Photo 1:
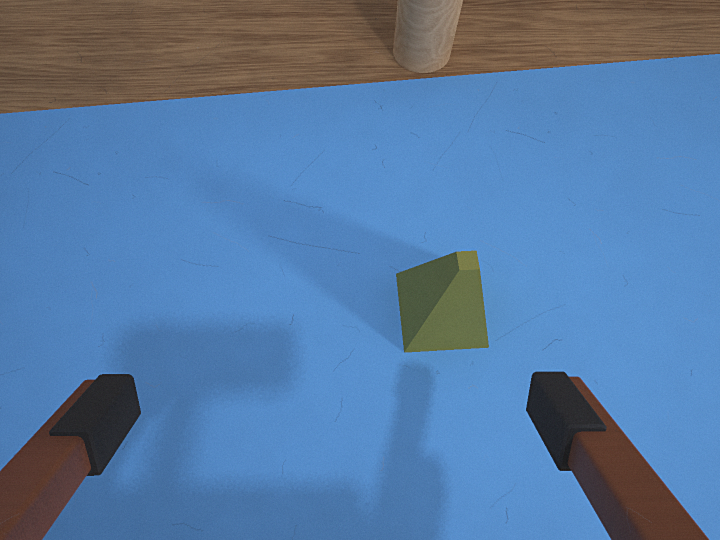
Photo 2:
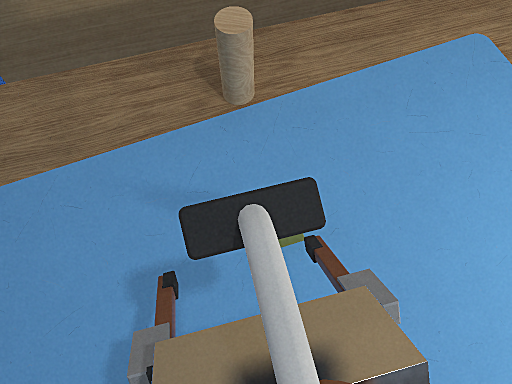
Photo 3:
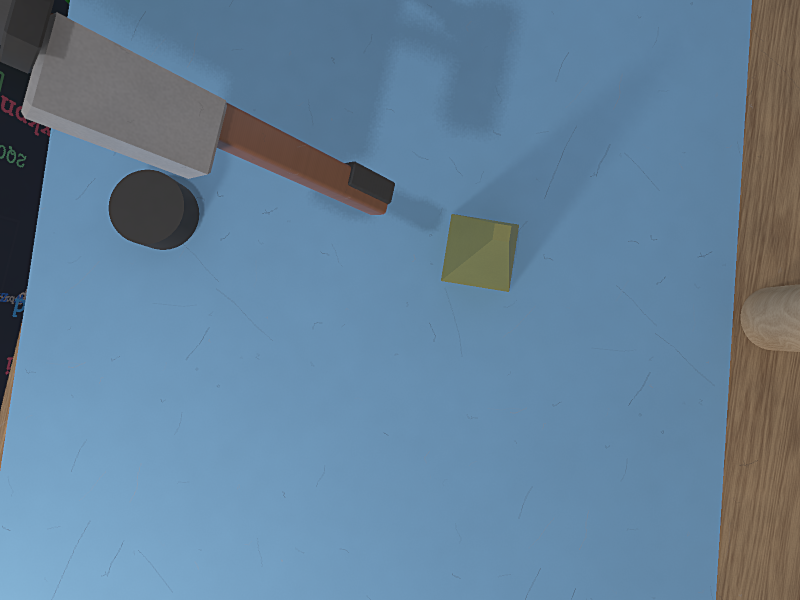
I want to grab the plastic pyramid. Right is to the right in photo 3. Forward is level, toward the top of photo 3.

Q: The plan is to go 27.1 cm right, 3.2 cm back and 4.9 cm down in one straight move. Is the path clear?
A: No
